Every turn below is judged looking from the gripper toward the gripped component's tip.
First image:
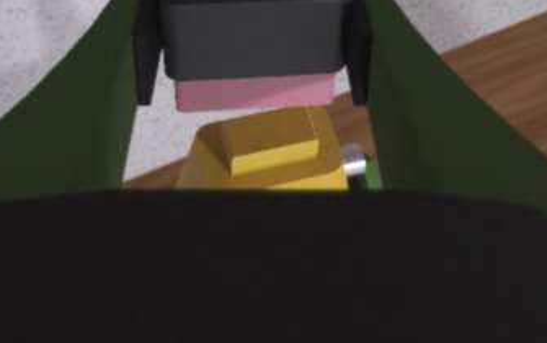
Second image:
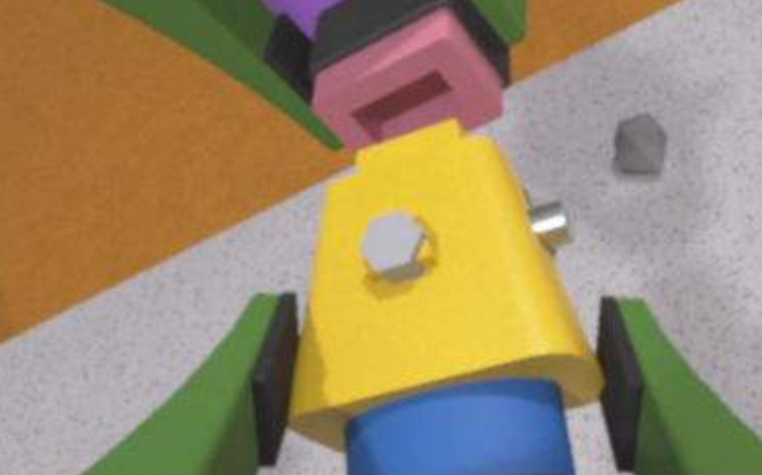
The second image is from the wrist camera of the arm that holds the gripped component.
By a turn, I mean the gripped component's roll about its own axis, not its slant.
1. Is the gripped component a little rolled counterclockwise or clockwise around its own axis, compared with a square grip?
Counterclockwise
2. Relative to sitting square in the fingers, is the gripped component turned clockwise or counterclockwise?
Counterclockwise
